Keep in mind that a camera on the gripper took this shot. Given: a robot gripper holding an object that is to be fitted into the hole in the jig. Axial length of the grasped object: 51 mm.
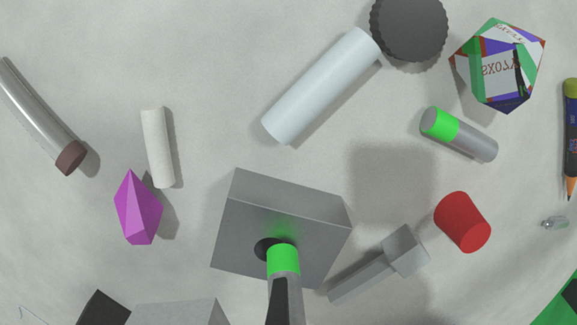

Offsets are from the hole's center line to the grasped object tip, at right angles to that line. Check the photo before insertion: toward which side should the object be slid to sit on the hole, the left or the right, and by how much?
The left, 5 mm
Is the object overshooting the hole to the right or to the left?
right
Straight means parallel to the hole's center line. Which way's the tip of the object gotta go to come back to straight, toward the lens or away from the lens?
Away
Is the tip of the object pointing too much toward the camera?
Yes
